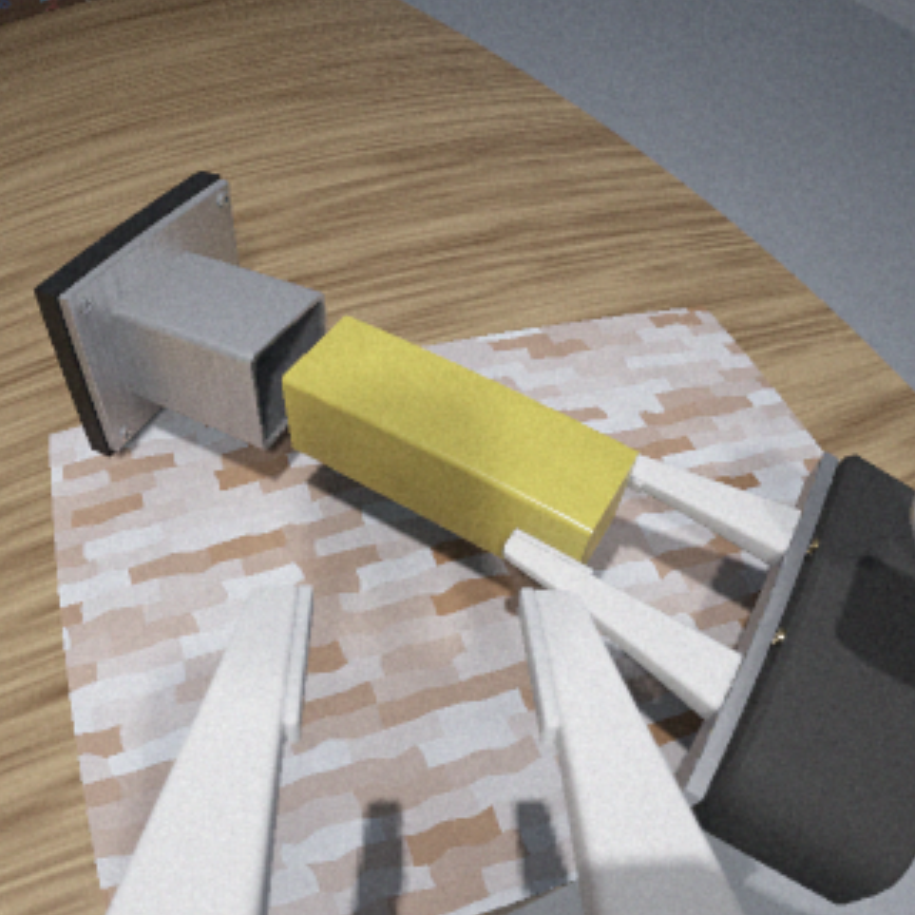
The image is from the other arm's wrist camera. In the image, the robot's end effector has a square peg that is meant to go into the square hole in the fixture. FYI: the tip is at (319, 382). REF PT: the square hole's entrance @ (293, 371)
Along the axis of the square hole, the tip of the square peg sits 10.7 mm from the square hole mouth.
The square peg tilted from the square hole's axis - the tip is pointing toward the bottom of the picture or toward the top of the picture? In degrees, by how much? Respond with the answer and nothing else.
up, 3 degrees
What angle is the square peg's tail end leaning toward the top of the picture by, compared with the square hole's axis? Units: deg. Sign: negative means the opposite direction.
-3
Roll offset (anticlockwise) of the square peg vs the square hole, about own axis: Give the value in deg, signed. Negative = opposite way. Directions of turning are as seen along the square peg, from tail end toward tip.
4
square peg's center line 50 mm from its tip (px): (449, 445)
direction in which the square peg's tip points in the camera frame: [-0.84, -0.48, 0.23]
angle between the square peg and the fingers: 0 degrees
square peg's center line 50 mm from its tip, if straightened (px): (454, 436)
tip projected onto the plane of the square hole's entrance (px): (293, 372)
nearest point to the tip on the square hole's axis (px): (320, 382)
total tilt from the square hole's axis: 4 degrees
